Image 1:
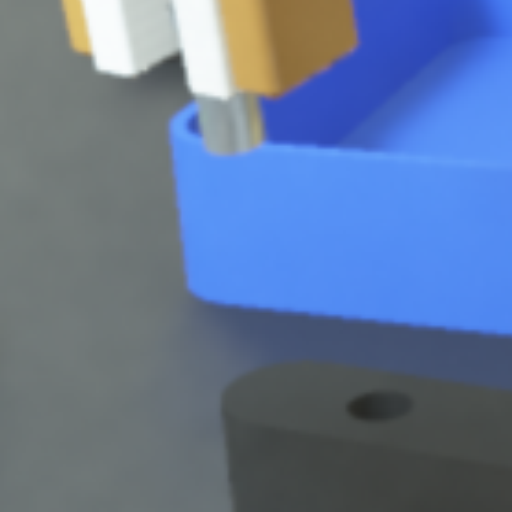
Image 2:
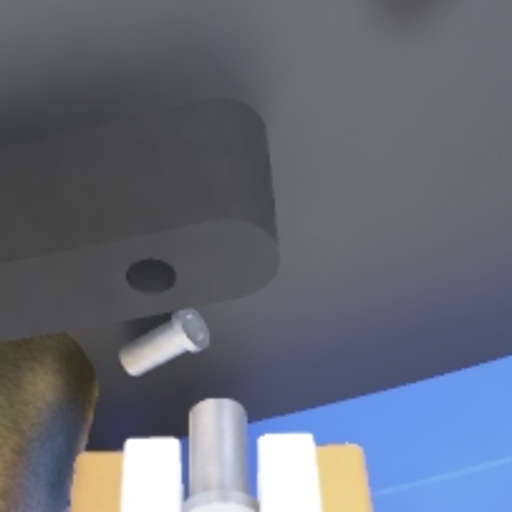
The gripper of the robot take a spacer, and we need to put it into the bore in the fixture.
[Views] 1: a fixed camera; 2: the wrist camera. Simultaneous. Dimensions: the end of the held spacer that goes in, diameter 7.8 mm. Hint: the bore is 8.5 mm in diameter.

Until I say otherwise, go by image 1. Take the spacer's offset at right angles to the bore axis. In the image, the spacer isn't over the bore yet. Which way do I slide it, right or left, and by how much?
Right, 14.7 mm

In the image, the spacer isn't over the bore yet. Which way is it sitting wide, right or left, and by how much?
Left, 14.7 mm

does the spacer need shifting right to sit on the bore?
yes
